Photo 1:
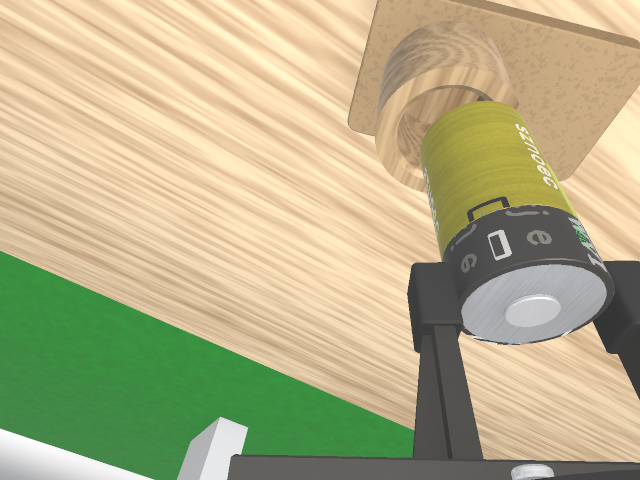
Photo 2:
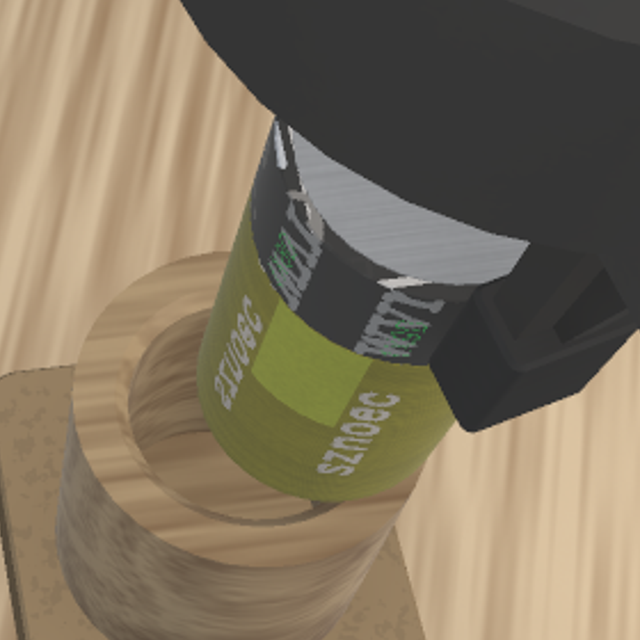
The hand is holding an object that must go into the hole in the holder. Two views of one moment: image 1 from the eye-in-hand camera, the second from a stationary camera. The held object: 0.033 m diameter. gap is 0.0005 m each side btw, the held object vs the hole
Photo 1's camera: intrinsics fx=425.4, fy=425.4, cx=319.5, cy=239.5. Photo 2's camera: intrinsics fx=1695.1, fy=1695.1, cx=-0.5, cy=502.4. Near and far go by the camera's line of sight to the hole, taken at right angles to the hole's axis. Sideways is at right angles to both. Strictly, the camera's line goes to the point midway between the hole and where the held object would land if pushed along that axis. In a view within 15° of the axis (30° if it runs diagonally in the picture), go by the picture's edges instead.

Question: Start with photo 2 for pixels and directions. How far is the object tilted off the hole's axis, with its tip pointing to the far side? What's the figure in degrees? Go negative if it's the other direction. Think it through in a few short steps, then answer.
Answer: If it were straight, the object would be seen about 32° from end-on
It's seen about 25° from end-on
Its rear end leans 32 - 25 = 7° to the near side, so its tip points to the far side
Answer: 7
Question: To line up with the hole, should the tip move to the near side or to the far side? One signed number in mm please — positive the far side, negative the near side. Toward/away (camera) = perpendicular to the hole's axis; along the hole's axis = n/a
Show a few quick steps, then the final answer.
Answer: Photo 2: tip at (323, 381), hole at (252, 401)
Photo 1: tip at (472, 147), hole at (445, 137)
Let g be the gap along the axis, d the offset away from photo 2's camera, and s the offset to the right in photo 2
s ≈ 7.9 mm
In photo 2 it looks 5.2 mm out along the axis: 0.5 g + 0.86 d - 0.03 s = 5.2
In photo 1 it looks 4.6 mm out along the axis: 0.51 g - 0.72 d - 0.47 s = 4.6
Solving: g = 13.9 mm, d = -1.7 mm
Answer: 1.7
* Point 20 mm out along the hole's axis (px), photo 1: (449, 169)
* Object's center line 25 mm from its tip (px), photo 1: (491, 199)
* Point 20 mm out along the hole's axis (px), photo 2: (276, 326)
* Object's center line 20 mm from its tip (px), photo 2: (356, 318)
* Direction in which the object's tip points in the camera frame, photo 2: [-0.01, 0.31, 0.95]
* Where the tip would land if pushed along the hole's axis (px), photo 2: (303, 431)
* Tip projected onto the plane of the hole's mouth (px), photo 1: (468, 126)
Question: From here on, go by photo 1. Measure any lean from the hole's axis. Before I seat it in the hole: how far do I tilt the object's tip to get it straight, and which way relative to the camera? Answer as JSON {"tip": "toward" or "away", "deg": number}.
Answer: {"tip": "away", "deg": 5}
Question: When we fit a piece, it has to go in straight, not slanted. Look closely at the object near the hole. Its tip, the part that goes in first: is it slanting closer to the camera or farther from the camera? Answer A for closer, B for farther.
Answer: A
